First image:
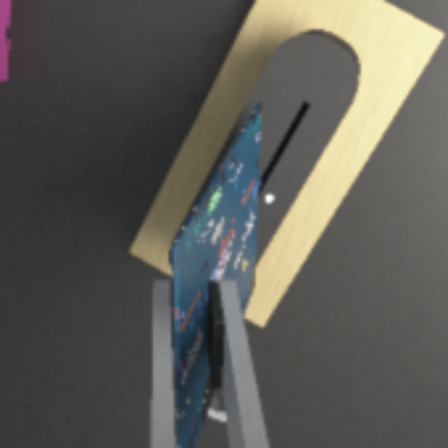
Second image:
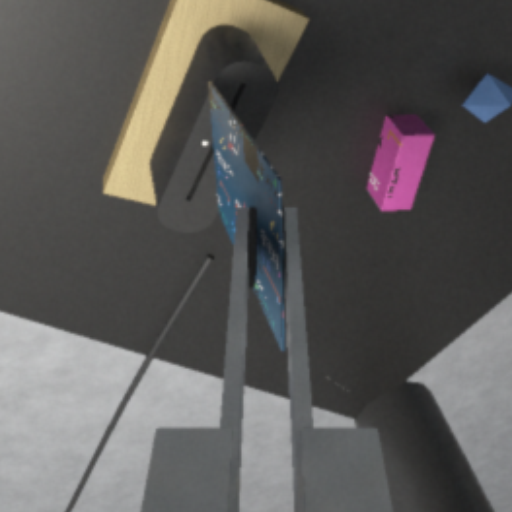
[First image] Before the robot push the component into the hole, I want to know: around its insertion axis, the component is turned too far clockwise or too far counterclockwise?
Too far counterclockwise

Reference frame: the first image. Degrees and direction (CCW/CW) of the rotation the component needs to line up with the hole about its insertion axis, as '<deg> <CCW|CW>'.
25.8 CW

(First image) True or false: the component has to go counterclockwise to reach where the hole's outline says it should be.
False.

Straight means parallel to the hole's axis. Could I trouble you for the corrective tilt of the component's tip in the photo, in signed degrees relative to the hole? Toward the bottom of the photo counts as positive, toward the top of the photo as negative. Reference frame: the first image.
+9.5°

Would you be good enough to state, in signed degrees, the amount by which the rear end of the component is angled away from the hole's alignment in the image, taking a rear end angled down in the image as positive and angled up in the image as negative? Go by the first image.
+9.5°

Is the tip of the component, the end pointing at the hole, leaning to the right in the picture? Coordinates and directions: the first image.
Yes
